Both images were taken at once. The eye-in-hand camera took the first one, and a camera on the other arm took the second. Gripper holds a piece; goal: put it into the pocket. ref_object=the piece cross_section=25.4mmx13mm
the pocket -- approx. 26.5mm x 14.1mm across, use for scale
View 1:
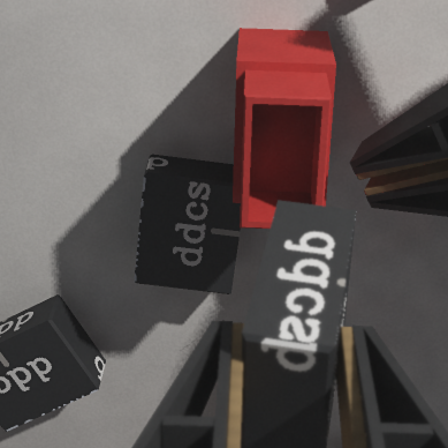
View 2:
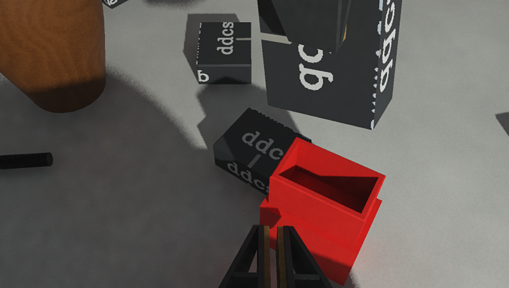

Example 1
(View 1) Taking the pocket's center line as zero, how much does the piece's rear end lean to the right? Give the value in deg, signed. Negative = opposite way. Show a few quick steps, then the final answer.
Leading end at (313, 260)
30 mm back along its center line: (286, 394)
If it were straight, that would be at (324, 363)
The difference has a component of 40.4 px to the left
At about 6.9 px/mm, that's 40.4 / 6.9 = 5.9 mm
Its rear end leans asin(5.9 / 30) = 11° that way, so its leading end points to the right
=> -11

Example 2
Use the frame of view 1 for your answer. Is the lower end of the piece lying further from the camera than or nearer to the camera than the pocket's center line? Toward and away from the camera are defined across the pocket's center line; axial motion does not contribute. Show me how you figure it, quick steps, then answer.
View 1: leading end at (313, 260), pocket at (284, 165)
View 2: leading end at (329, 104), pocket at (328, 175)
Let g be the gap along the axis, d the offset away from view 1's camera, and s the offset to the right in view 1
s ≈ 4.0 mm
In view 1 it looks 16.7 mm out along the axis: 0.4 g + 0.92 d - 0.02 s = 16.7
In view 2 it looks 16.2 mm out along the axis: 0.56 g + 0.08 d - 0.83 s = 16.2
Solving: g = 34.4 mm, d = 3.3 mm
=> Further

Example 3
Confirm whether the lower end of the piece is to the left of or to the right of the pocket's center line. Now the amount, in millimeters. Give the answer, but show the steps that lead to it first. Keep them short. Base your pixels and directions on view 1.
Leading end at (313, 260), pocket at (284, 165)
Gap along the axis ≈ 34.6 mm
Pushed straight in, it lands at (304, 178)
Its miss has a component of 19.4 px to the right
Scale that way ≈ 4.81 px/mm
Offset = 19.4 / 4.81 = 4.0 mm
=> Right, 4.0 mm

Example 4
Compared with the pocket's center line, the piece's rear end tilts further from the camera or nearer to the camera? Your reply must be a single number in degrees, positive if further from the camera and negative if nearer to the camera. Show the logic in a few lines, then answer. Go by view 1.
Leading end at (313, 260)
30 mm back along its center line: (286, 394)
If it were straight, that would be at (324, 363)
The difference has a component of 33.0 px further from the camera
At about 5.71 px/mm, that's 33.0 / 5.71 = 5.8 mm
Its rear end leans asin(5.8 / 30) = 11° that way, so its leading end points nearer to the camera
=> +11
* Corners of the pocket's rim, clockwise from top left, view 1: (252, 103), (322, 106), (314, 223), (248, 221)
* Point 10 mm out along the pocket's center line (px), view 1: (285, 185)
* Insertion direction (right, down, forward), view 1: [0.01, -0.39, 0.92]
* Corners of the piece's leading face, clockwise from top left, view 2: (294, 82), (387, 101), (370, 129), (272, 106)
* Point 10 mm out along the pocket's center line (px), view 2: (332, 156)
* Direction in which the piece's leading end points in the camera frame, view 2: [0.10, 0.78, 0.62]
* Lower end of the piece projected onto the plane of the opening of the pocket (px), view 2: (313, 182)
